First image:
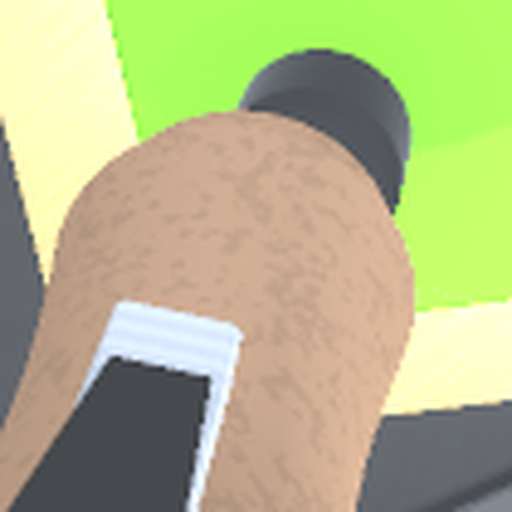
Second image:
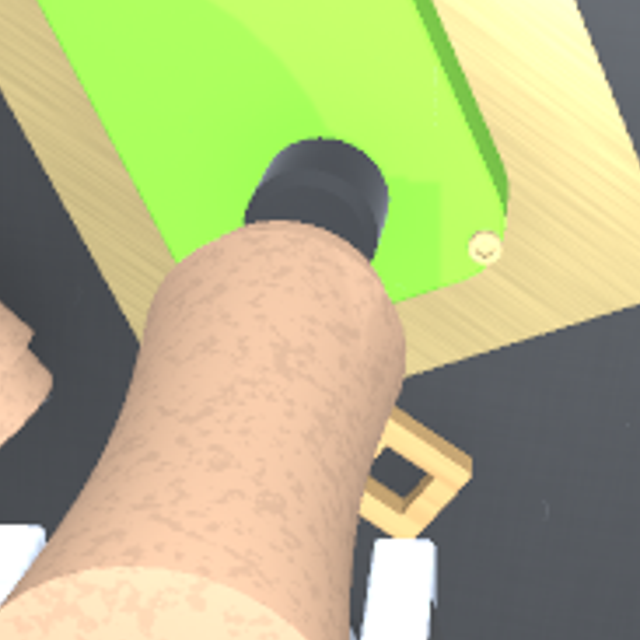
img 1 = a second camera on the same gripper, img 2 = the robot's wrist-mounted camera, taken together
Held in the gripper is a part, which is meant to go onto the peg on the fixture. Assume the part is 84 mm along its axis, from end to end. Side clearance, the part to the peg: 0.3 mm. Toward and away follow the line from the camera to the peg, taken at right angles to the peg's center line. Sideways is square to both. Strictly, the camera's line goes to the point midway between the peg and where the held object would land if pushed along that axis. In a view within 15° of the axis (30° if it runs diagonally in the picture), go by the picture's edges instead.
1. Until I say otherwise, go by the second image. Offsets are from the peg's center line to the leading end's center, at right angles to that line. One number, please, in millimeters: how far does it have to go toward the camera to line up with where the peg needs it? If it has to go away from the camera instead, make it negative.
+4 mm

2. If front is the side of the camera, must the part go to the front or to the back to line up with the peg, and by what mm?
To the front, 4 mm.

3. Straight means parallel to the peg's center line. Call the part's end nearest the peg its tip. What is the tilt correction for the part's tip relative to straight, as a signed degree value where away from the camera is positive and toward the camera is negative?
-3°

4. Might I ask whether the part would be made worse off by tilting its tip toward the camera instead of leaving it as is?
No

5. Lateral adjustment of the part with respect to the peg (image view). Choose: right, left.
Left

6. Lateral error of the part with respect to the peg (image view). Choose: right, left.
Right

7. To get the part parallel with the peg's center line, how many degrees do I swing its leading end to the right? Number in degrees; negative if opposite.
+2

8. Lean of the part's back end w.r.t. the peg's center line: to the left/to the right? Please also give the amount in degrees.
right, 2 degrees
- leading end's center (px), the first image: (247, 245)
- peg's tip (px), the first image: (306, 183)
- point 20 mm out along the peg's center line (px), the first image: (282, 256)
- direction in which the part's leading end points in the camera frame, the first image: [0.07, -0.35, 0.93]
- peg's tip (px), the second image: (308, 237)
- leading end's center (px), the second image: (285, 318)
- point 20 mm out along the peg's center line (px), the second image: (283, 295)
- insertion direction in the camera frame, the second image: [0.12, -0.37, 0.92]
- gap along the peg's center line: 20 mm
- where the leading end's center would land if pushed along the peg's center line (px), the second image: (308, 259)
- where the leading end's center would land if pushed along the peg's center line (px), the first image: (273, 175)
